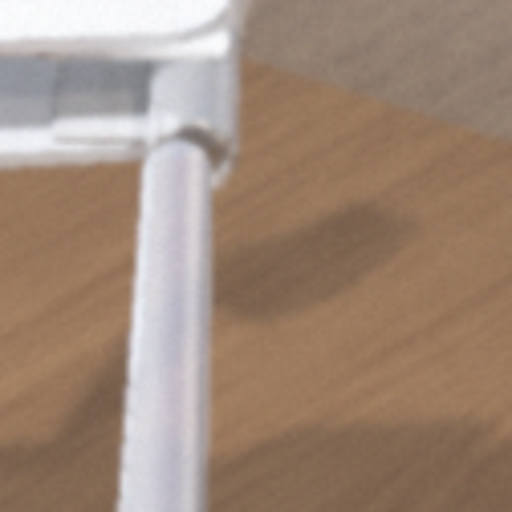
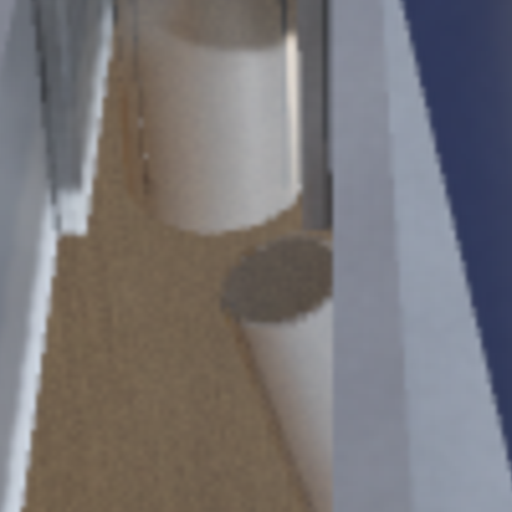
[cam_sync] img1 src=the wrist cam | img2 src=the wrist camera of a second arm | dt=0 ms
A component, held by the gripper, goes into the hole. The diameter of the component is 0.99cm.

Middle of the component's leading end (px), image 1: (178, 174)
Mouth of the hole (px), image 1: (192, 160)
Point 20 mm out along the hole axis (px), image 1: (187, 254)
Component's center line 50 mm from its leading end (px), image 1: (170, 357)
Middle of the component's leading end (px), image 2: (282, 280)
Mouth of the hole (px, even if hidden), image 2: (216, 175)
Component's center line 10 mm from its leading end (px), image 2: (315, 372)
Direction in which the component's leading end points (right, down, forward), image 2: [-0.23, -0.81, -0.53]
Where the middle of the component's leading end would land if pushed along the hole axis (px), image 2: (279, 188)
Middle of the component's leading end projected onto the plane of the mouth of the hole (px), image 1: (180, 134)
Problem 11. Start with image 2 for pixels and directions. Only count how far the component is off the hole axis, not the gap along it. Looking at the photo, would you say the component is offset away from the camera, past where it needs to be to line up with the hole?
No
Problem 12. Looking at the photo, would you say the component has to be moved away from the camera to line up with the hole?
Yes
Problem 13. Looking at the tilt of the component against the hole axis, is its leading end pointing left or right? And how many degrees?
Left, 14°
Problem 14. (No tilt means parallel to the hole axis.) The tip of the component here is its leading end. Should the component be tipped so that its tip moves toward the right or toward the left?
Its tip should move toward the right.
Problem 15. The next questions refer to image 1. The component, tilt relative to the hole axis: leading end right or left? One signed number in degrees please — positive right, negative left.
0
